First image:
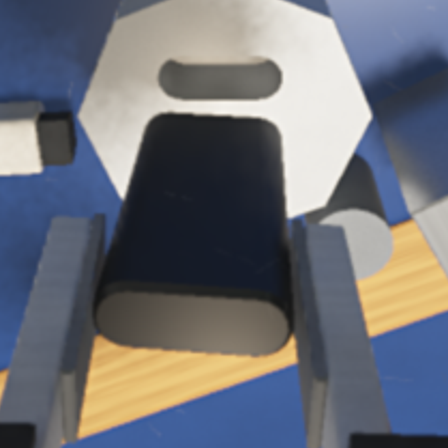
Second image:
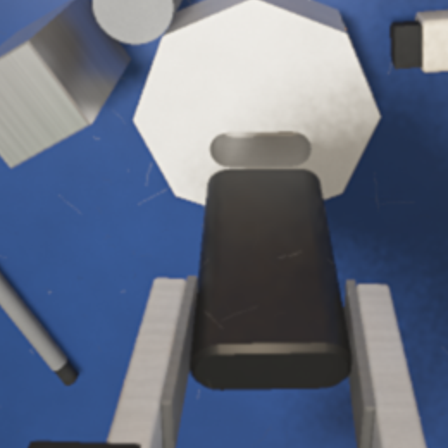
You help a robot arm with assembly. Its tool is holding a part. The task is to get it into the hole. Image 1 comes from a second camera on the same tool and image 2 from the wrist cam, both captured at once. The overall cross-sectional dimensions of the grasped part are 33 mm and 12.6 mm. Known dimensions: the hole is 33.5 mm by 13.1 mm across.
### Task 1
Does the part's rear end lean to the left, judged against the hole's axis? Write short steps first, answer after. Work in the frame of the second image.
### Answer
Tip at [263, 184]
50 mm back along its center line: [269, 317]
If it were straight, that would be at [260, 305]
The difference has a component of 10.0 px to the right
At about 4.59 px/mm, that's 10.0 / 4.59 = 2.2 mm
Its rear end leans asin(2.2 / 50) = 3° that way, so its tip points to the left
So: no
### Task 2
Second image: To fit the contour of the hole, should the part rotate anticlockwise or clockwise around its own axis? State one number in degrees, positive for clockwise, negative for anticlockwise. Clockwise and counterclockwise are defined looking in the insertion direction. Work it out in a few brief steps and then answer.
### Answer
Across its tip, its midline runs from [211, 184] to [315, 184]
Matched to the hole, that would run from [211, 186] to [316, 182]
So it's rolled about 2° clockwise
So: -2
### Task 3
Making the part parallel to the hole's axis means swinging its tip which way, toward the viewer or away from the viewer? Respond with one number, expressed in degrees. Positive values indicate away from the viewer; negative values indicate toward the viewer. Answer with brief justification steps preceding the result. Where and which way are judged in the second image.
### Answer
If it were straight, the part would be seen about 31° from end-on
It's seen about 35° from end-on
Its rear end leans 35 - 31 = 4° away from the viewer, so its tip points toward the viewer
So: 4
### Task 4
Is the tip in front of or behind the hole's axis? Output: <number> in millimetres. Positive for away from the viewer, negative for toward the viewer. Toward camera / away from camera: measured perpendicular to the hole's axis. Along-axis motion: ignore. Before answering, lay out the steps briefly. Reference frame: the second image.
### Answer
The second image: tip at [263, 184], hole at [260, 149]
The first image: tip at [213, 136], hole at [220, 78]
Let g be the gap along the axis, d the offset away from the second image's camera, and s the offset to the right in the second image
s ≈ 1.5 mm
In the second image it looks 10.0 mm out along the axis: 0.47 g + 0.88 d - 0.01 s = 10.0
In the first image it looks 13.4 mm out along the axis: 0.46 g - 0.89 d - 0.03 s = 13.4
Solving: g = 25.2 mm, d = -2.1 mm
So: -2.1
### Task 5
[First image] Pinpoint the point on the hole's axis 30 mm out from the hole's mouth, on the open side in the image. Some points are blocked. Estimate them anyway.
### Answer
[219, 139]
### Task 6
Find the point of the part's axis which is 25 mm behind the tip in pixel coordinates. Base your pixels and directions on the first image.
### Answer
[206, 192]
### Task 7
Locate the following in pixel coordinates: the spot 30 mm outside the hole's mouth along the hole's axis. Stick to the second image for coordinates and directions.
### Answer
[258, 199]
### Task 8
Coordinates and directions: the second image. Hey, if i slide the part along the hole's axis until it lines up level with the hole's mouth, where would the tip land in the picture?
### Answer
[265, 144]
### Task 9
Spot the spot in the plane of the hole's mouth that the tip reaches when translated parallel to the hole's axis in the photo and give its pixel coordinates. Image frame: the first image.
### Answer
[214, 85]
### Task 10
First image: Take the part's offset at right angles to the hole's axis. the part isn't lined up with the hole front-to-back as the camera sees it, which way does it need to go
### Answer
forward, toward the camera
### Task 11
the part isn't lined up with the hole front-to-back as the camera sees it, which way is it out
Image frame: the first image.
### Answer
back, away from the camera
